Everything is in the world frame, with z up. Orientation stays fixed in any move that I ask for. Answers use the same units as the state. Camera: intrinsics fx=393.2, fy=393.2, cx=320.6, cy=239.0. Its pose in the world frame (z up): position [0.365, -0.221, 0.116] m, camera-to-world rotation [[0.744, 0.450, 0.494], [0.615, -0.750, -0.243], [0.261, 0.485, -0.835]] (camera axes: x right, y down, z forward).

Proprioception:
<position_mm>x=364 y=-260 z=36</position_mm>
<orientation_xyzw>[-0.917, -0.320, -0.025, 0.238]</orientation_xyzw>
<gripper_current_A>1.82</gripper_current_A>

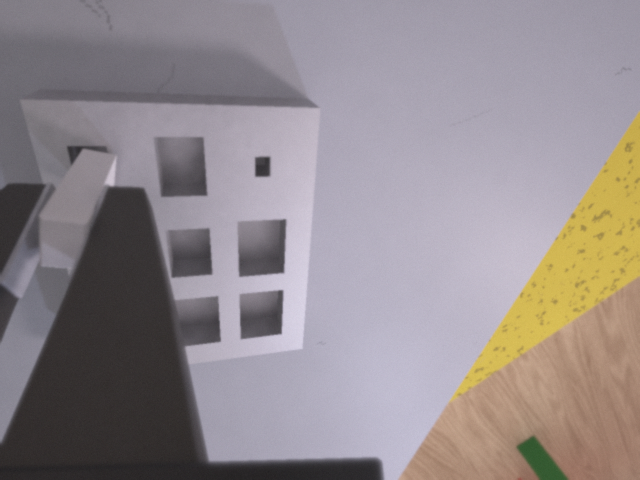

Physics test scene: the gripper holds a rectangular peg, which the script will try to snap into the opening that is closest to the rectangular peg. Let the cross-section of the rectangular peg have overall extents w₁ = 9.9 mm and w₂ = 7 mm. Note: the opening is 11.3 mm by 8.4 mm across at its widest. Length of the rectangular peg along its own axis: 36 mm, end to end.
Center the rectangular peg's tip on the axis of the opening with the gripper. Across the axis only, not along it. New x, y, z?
x=362 y=-261 z=36

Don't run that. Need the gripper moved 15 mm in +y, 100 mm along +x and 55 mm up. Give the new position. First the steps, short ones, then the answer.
Now at x=364 y=-260 z=36
Move by x=100 y=15 z=55
x: 364 + 100 = 464
y: -260 + 15 = -245
z: 36 + 55 = 91
So: x=464 y=-245 z=91
